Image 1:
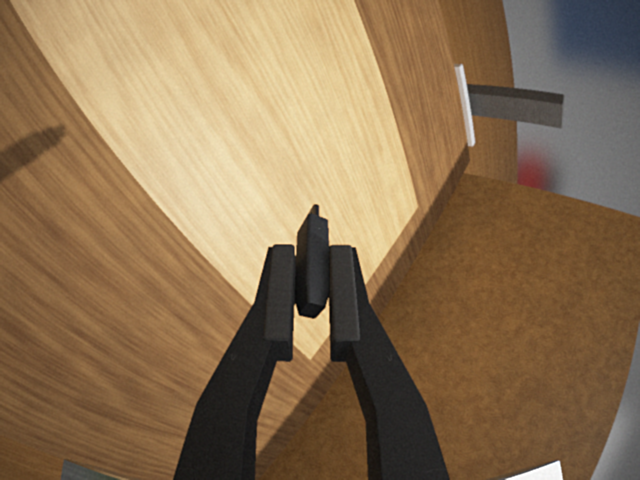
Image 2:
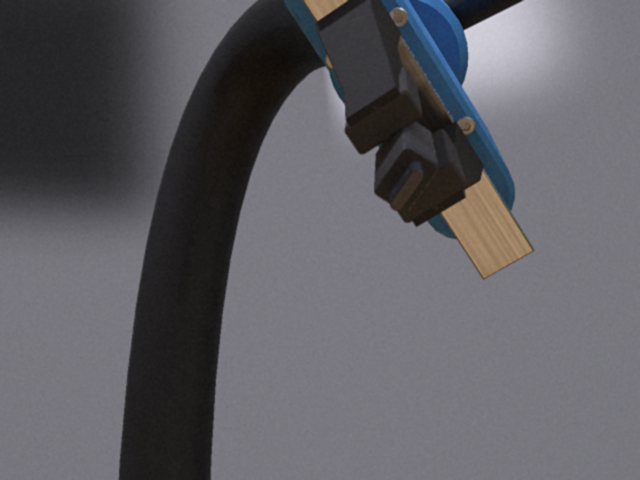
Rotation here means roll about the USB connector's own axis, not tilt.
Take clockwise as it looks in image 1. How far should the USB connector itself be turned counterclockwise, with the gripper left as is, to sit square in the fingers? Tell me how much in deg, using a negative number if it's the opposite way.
23.4

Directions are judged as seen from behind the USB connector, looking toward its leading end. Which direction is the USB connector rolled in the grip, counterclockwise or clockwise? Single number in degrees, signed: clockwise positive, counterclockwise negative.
23.4

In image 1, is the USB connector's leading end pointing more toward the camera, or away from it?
away
